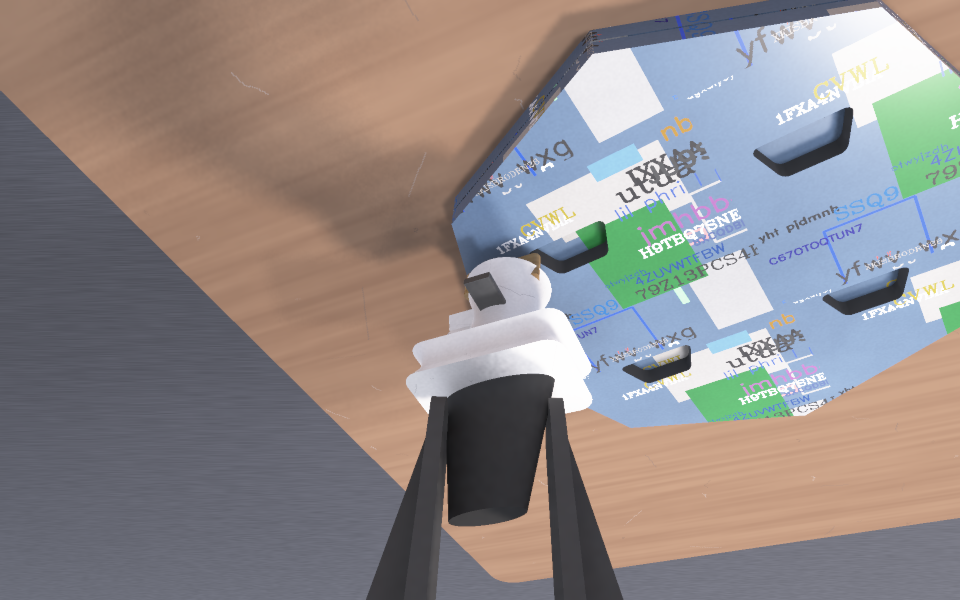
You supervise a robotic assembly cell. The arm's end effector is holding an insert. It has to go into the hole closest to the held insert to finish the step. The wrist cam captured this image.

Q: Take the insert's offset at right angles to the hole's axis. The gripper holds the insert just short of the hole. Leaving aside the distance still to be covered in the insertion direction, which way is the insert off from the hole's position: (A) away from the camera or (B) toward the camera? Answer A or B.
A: A
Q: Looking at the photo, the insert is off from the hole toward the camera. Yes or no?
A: No
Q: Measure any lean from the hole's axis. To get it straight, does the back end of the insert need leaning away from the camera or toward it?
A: Away from the camera
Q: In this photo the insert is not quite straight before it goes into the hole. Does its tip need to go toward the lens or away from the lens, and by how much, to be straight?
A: Toward the lens, 3°
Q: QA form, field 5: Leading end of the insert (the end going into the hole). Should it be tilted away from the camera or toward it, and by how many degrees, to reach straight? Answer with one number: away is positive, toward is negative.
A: -3°
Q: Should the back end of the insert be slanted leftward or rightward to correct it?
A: It should be slanted rightward.
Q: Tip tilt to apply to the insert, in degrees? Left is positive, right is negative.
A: +2°
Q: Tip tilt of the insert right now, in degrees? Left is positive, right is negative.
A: -2°
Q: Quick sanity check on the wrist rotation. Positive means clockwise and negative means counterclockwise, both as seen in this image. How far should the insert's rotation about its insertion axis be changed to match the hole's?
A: -9°
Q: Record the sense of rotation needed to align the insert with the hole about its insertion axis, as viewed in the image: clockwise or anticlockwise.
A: anticlockwise
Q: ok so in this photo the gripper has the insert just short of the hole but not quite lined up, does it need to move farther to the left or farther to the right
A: farther to the right
